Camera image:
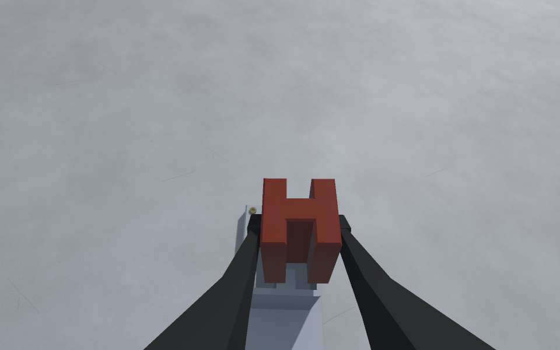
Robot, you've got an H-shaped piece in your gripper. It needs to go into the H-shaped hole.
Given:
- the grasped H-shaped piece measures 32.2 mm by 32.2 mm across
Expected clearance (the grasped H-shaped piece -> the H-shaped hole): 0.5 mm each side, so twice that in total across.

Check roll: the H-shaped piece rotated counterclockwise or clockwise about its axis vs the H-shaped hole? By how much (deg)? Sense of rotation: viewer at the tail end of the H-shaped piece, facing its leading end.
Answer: 0 degrees

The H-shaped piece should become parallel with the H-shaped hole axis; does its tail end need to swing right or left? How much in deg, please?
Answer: 6 degrees right

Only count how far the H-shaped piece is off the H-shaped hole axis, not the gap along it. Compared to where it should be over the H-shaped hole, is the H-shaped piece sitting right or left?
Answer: right

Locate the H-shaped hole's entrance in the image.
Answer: (285, 258)

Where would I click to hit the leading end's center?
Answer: (295, 253)

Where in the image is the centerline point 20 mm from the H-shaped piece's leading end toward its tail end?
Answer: (297, 237)

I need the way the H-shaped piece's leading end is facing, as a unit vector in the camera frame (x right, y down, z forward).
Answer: [0.00, 0.60, 0.80]

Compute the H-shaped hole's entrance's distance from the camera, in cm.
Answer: 18.5 cm

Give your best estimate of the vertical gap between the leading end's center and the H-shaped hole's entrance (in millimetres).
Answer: 7.9

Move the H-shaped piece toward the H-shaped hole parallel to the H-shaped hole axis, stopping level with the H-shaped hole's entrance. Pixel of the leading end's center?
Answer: (293, 258)

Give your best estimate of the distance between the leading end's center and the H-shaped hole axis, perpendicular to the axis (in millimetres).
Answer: 4.5
